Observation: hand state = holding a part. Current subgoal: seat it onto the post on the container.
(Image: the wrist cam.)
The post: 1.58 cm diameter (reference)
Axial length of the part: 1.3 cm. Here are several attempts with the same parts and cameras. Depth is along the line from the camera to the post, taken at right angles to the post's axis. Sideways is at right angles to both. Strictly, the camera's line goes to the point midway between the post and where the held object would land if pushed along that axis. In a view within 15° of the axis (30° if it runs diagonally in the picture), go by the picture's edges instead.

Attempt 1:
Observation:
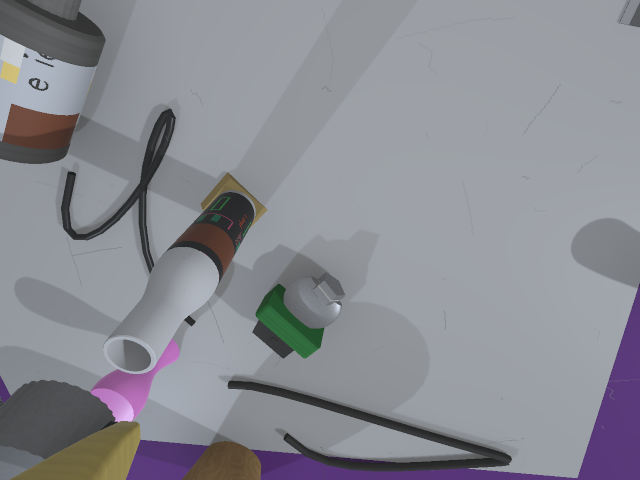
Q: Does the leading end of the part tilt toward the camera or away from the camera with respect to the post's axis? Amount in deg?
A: 1° toward
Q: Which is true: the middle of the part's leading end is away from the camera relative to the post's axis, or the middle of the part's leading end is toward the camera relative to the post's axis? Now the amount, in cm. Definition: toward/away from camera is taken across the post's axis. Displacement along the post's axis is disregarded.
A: 0.73 cm toward
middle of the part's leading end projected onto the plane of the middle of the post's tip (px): x=127, y=335

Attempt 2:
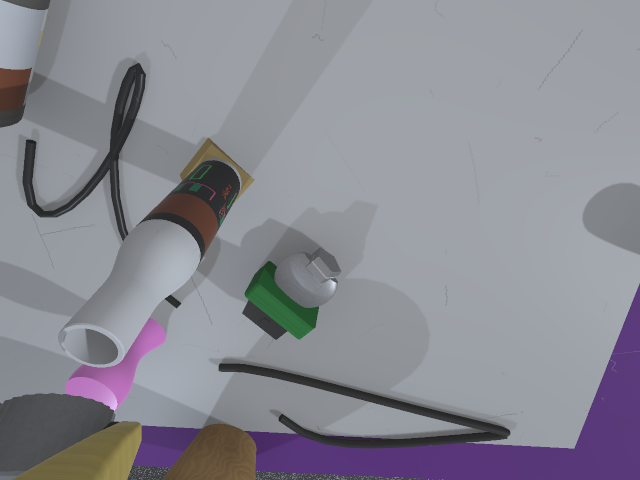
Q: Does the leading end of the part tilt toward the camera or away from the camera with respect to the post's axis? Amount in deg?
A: 6° toward
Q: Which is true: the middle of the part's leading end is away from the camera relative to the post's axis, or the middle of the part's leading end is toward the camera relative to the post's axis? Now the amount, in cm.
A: 0.34 cm away
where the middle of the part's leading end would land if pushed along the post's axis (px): x=98, y=360

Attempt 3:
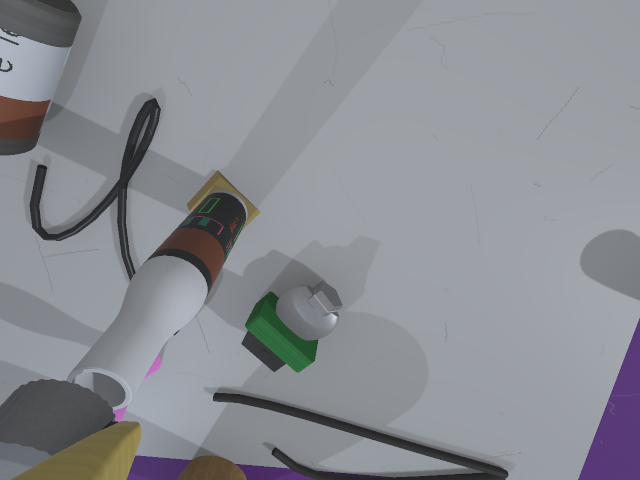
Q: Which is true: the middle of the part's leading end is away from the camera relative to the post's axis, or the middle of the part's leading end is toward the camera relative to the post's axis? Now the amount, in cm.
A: 0.17 cm toward
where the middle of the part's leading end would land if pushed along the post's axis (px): x=88, y=381

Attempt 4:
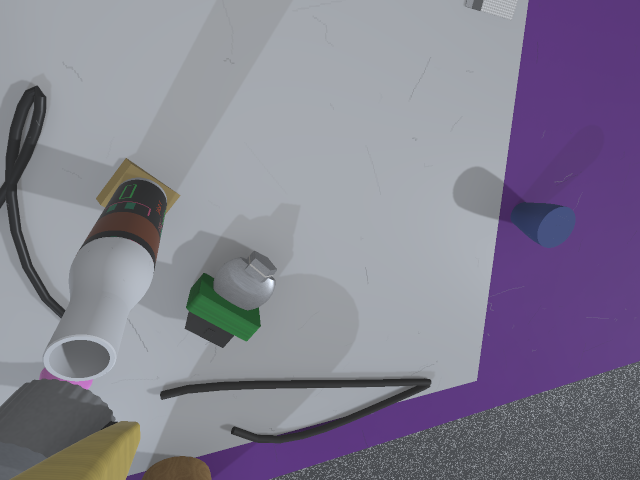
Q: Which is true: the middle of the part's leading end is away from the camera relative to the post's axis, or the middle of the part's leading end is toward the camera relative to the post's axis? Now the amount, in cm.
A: 0.12 cm away
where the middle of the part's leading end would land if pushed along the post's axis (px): x=84, y=363

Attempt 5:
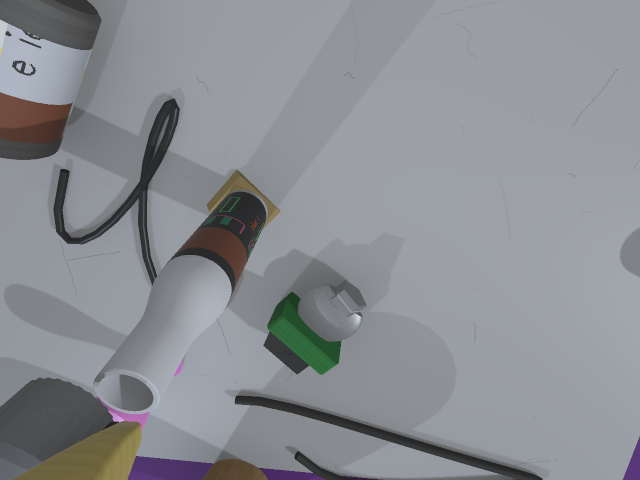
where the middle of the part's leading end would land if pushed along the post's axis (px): x=89, y=387

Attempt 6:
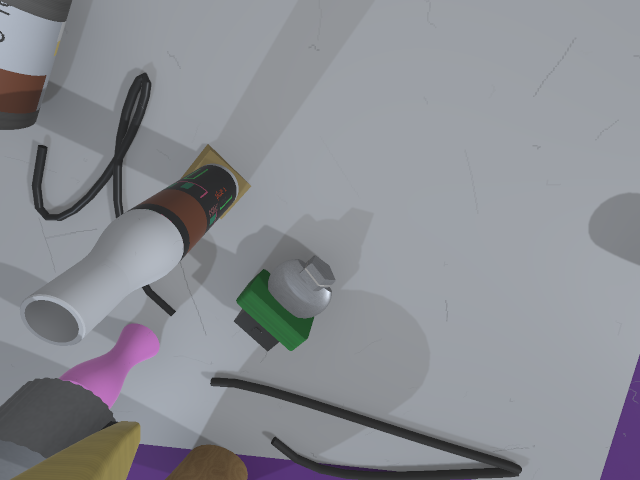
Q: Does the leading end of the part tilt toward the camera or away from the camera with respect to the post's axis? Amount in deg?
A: 1° toward
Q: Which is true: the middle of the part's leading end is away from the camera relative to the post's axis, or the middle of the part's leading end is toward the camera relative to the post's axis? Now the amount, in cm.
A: 0.18 cm away
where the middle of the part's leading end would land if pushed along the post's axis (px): x=107, y=365

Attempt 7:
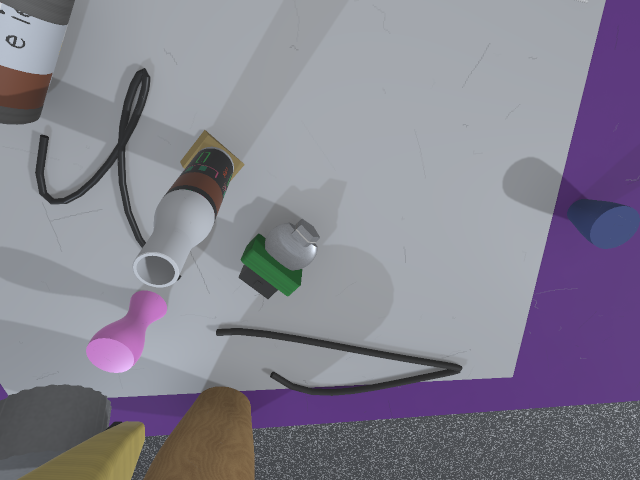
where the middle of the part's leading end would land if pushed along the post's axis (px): x=142, y=269

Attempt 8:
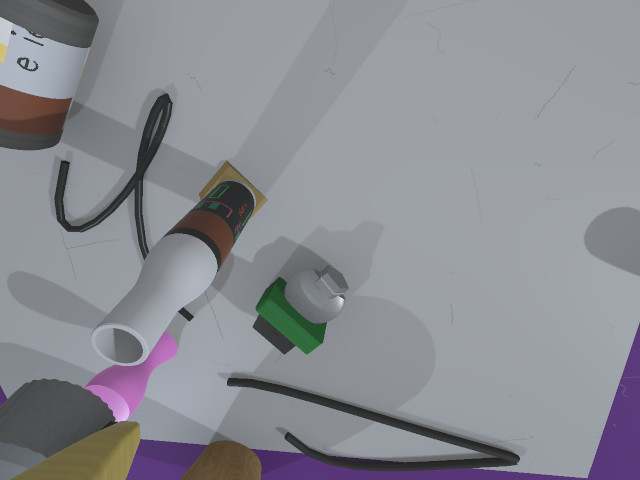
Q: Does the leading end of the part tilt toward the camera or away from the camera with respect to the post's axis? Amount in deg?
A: 0°
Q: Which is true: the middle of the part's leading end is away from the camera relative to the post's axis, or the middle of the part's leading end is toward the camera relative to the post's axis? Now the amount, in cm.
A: 0.00 cm
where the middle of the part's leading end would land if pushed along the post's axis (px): x=119, y=346
